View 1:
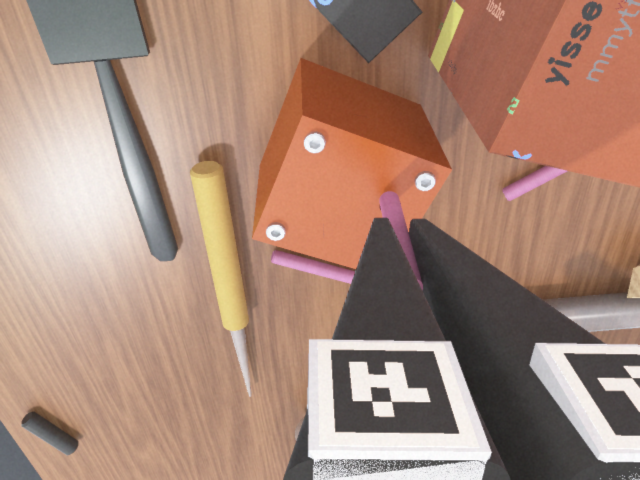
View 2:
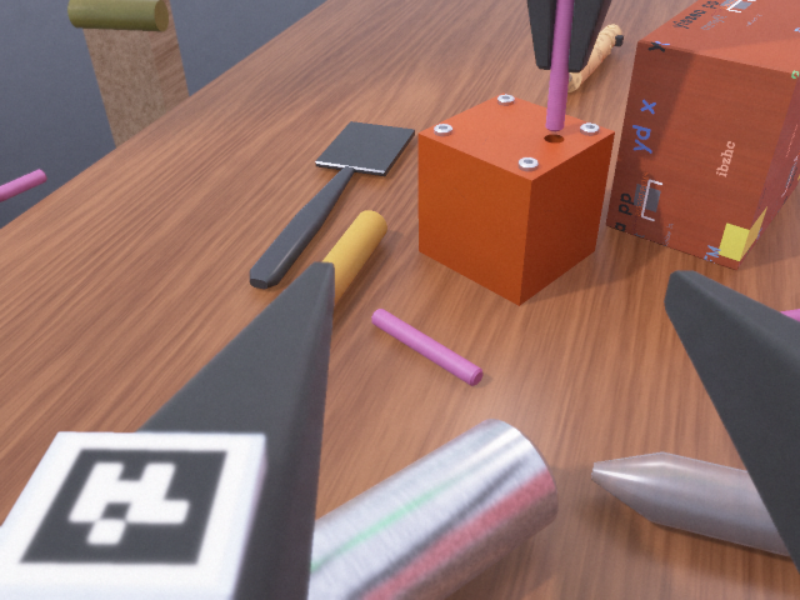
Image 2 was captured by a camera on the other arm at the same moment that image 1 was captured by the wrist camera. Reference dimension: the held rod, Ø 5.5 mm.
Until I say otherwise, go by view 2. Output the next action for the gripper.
Swing the held rod's tail end 3° nearer to the camera, pivoting on its leading end. Shift the held rod 3 mm nearer to the camera. Then slide it straight in.
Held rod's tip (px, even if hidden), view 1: (388, 198)
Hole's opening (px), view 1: (390, 205)
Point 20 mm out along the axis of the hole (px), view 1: (401, 249)
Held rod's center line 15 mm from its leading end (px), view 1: (396, 228)
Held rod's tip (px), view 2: (554, 129)
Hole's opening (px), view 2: (554, 138)
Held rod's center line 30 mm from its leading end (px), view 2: (564, 26)
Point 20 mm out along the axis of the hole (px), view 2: (561, 73)
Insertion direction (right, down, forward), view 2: [0.03, 0.79, 0.61]
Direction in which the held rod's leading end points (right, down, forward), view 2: [0.03, 0.83, 0.56]
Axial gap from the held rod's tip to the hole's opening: 2 mm
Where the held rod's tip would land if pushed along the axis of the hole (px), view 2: (554, 133)
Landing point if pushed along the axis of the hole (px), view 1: (388, 195)
